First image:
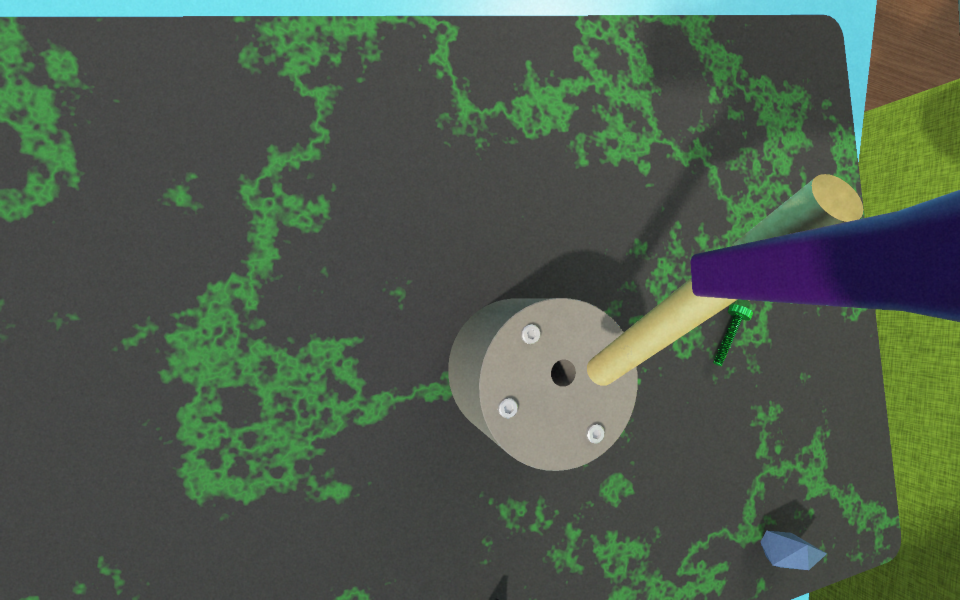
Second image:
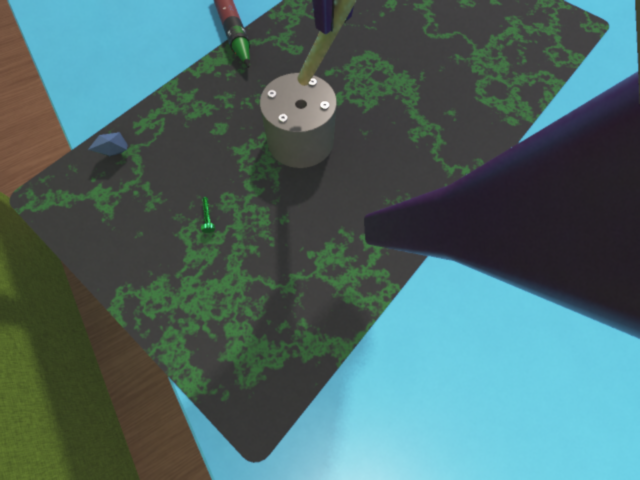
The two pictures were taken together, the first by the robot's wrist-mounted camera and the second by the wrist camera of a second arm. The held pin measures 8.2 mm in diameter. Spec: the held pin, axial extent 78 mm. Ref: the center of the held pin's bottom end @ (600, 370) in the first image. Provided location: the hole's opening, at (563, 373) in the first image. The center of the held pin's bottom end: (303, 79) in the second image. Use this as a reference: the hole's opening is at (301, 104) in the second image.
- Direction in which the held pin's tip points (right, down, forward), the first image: [-0.23, 0.43, 0.87]
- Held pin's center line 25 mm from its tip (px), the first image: (647, 336)
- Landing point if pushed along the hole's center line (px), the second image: (304, 107)

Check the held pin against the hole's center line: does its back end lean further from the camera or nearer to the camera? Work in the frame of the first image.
Nearer

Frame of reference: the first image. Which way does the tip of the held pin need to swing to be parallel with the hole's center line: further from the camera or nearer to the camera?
Nearer
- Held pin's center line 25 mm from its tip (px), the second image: (315, 57)
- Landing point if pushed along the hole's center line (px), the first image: (562, 361)

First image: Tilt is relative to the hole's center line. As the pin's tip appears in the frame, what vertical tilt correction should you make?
Tip tilted up

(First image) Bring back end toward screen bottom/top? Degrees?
Toward screen bottom, 24°
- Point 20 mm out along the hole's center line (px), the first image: (594, 382)

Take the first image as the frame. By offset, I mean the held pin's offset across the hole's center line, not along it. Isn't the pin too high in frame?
Yes

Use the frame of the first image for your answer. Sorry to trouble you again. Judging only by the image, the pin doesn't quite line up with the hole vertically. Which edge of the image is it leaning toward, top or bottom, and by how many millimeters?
Top, 3.6 mm

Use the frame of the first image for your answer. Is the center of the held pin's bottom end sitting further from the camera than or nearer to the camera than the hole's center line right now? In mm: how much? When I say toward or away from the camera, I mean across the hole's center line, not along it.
Nearer, 1.3 mm

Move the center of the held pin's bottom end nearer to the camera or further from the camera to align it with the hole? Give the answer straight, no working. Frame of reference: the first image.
Further
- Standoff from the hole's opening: 24.0 mm
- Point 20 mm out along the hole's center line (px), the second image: (299, 81)

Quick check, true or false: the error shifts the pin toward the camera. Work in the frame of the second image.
True

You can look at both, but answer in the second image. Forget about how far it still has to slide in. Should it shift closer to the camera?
No
